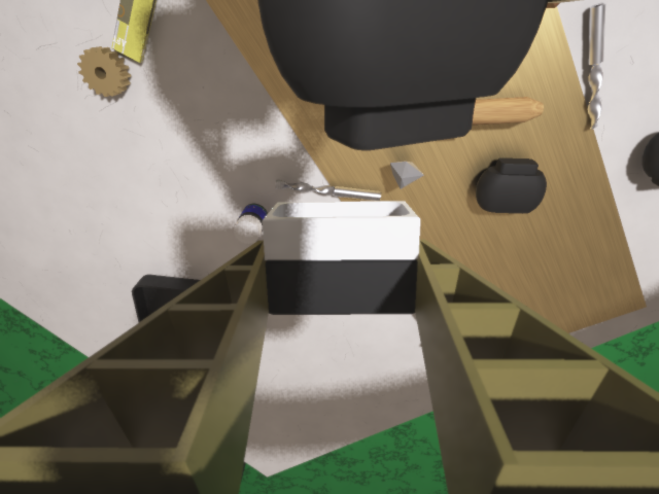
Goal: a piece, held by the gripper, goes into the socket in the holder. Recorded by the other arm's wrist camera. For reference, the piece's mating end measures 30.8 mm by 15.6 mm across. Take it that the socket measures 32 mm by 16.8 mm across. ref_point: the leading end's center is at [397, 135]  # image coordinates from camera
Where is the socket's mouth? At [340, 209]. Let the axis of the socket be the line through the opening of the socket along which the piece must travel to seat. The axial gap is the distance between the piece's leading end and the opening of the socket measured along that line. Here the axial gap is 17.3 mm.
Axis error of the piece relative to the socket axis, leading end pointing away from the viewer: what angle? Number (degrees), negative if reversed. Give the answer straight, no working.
12

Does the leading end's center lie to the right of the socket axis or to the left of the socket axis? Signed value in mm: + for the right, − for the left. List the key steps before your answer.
Leading end at [397, 135], socket at [340, 209]
Gap along the axis ≈ 17.3 mm
Pushed straight in, it lands at [394, 212]
Its miss has a component of 54.3 px to the right
Scale that way ≈ 4.21 px/mm
Offset = 54.3 / 4.21 = 12.9 mm
=> 12.9

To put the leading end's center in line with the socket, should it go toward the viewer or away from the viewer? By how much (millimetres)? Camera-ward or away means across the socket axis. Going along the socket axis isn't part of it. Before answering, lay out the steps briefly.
Leading end at [397, 135], socket at [340, 209]
Gap along the axis ≈ 17.3 mm
Pushed straight in, it lands at [394, 212]
Its miss has a component of 3.3 px toward the viewer
Scale that way ≈ 0.89 px/mm
Offset = 3.3 / 0.89 = 3.7 mm
=> 3.7 mm away

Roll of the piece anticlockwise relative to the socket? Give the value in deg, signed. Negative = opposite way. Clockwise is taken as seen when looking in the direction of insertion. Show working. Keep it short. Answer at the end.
Across its leading end, its midline runs from [339, 142] to [447, 128]
Matched to the socket, that would run from [330, 134] to [465, 136]
So it's rolled about 30° anticlockwise
=> 30

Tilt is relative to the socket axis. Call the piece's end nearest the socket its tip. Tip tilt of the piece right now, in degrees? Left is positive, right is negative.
+3°

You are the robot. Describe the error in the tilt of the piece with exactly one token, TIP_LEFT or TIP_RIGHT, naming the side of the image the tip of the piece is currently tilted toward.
TIP_LEFT
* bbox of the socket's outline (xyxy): [269, 201, 412, 217]
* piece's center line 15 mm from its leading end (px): [405, 58]
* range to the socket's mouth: 9.4 cm
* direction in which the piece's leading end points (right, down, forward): [-0.01, 0.87, 0.50]
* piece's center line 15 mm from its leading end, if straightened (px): [400, 59]
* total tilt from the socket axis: 12 deg
